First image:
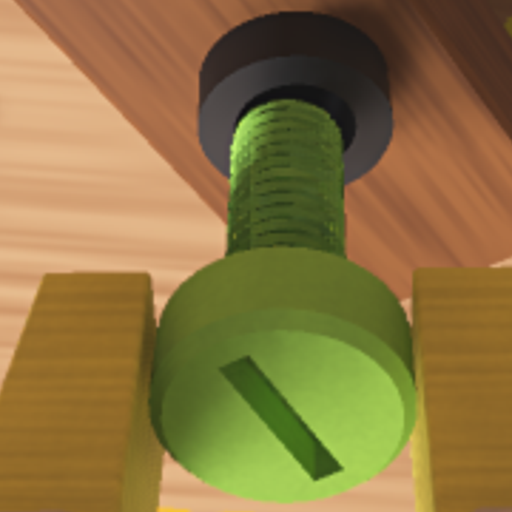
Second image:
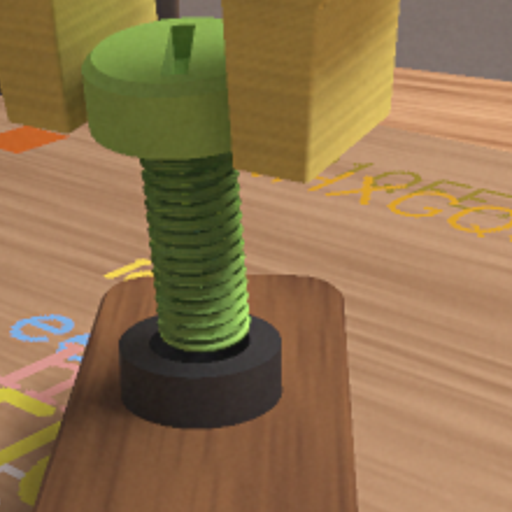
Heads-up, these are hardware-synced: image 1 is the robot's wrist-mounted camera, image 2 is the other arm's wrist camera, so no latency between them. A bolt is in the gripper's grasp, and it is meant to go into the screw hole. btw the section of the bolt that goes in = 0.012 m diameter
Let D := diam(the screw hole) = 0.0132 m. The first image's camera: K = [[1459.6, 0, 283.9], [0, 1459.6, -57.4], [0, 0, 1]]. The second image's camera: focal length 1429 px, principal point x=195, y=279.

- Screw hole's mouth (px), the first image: x=295, y=129
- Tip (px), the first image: x=287, y=142
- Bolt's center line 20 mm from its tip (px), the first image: x=285, y=271
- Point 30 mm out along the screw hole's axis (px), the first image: x=305, y=361
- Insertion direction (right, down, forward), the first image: [-0.02, -0.61, 0.79]
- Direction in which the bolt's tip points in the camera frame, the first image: [0.01, -0.49, 0.87]
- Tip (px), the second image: x=204, y=328
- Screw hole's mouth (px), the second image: x=199, y=341
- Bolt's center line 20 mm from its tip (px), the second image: x=191, y=189
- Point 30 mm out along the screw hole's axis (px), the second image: x=192, y=117
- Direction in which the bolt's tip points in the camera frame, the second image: [0.08, 0.86, 0.50]
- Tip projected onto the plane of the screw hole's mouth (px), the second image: x=205, y=342
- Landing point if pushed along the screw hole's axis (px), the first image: x=287, y=128

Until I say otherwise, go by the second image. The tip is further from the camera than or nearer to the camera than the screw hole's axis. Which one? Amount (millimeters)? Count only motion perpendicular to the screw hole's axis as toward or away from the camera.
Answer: 0.6 mm nearer

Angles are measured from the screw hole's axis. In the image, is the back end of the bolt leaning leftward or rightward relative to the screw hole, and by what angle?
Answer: Leftward, 3°

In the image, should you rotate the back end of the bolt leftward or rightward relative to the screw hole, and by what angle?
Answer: Rightward, 3°

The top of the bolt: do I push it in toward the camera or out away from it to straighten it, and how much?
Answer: Out away from the camera, 8 degrees

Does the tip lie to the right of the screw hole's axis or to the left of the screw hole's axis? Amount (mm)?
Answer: 0.7 mm right

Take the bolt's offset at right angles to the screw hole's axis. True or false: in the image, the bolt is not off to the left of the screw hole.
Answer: True
